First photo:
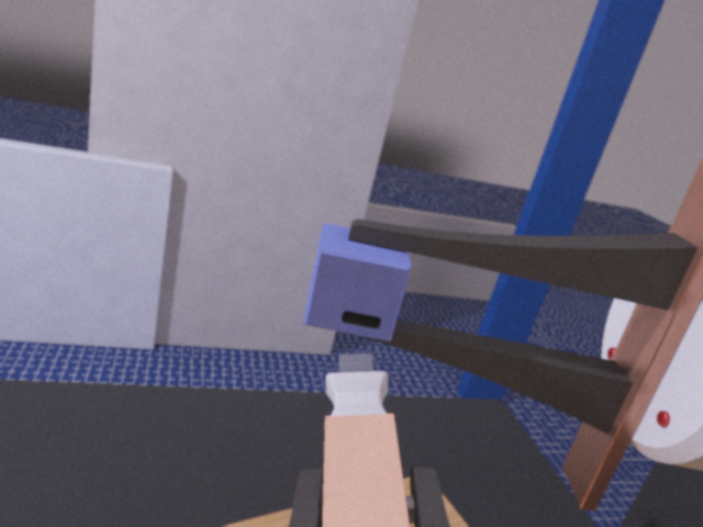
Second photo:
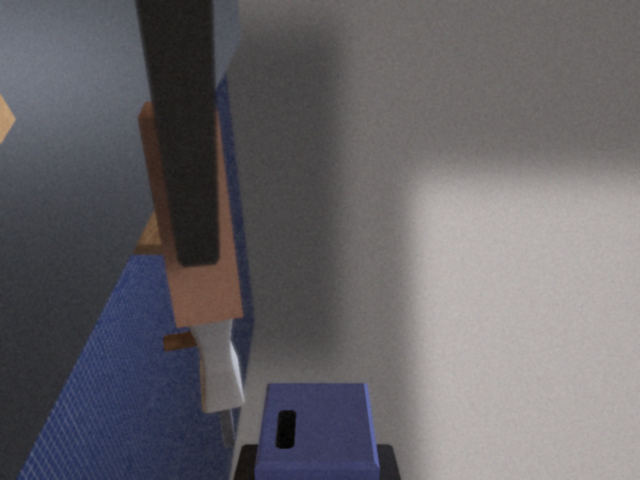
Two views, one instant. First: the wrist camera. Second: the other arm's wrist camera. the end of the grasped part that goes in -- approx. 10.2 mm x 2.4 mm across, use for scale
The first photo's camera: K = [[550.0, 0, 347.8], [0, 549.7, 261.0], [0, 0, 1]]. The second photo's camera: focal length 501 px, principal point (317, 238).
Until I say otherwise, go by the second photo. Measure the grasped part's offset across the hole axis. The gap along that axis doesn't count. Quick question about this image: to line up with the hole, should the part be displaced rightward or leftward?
It should be displaced rightward.

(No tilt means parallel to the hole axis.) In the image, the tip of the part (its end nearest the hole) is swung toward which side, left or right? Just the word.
right

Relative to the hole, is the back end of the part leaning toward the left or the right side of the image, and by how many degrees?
Toward the left side, 3 degrees

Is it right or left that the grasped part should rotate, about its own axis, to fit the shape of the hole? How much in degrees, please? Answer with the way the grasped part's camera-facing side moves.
14° left

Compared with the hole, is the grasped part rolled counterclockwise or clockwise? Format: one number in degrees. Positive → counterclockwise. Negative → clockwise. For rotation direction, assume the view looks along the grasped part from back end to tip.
14

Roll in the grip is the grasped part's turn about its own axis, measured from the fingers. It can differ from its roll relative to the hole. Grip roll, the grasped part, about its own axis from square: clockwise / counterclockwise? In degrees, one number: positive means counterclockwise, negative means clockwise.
0

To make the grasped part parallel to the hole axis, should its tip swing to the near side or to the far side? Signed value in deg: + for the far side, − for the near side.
-2

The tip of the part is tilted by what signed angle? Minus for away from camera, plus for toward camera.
-2°
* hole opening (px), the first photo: (361, 320)
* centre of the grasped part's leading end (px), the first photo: (355, 356)
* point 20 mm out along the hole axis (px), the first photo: (361, 354)
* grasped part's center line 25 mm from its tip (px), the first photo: (358, 410)
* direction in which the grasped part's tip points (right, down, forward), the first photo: [-0.02, -0.42, 0.91]
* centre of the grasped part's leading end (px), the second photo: (228, 430)
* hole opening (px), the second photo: (286, 428)
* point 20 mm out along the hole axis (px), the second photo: (283, 352)
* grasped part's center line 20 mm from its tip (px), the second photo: (217, 356)
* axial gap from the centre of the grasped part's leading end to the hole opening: 0.4 mm
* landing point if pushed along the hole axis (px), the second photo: (228, 431)
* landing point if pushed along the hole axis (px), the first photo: (355, 356)

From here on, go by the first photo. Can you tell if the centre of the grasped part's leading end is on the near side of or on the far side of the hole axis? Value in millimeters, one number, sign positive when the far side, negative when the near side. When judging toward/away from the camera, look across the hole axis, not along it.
12.7
